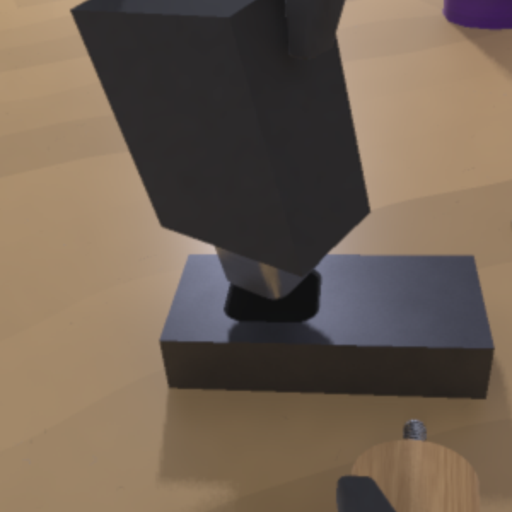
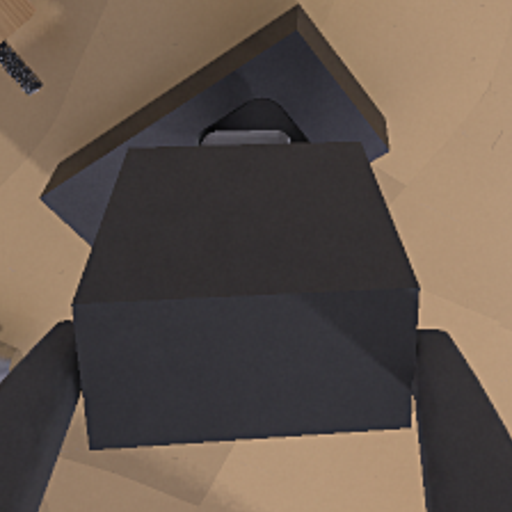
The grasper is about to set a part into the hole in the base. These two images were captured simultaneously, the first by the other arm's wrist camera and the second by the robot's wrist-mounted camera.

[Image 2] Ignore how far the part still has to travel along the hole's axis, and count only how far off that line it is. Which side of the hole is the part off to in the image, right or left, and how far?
Left, 2.0 mm
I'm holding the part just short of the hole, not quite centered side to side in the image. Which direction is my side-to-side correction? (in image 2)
Rightward.
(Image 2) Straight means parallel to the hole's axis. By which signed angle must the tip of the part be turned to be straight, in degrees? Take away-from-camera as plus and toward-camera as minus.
-10°
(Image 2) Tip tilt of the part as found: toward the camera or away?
As found, the tip is tilted 10° away from the camera.
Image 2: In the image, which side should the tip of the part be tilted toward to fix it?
Right
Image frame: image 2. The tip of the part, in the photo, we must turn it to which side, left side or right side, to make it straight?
right
